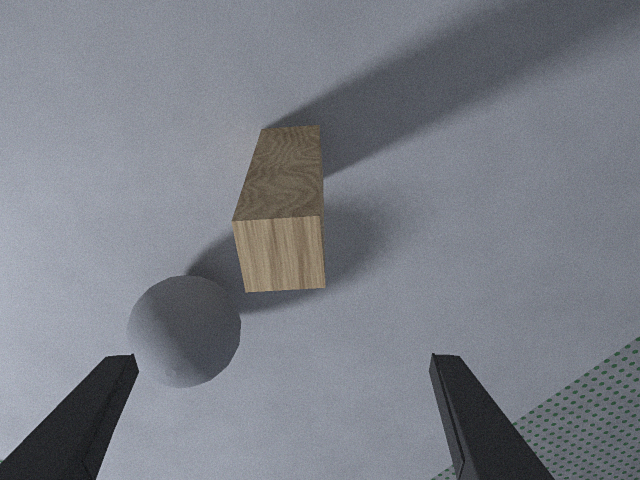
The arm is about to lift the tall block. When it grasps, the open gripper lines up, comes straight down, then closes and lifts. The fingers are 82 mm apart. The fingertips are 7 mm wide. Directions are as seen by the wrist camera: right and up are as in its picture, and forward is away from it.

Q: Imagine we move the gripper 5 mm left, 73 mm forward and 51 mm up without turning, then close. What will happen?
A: It's held firmly, and lifts cleanly.
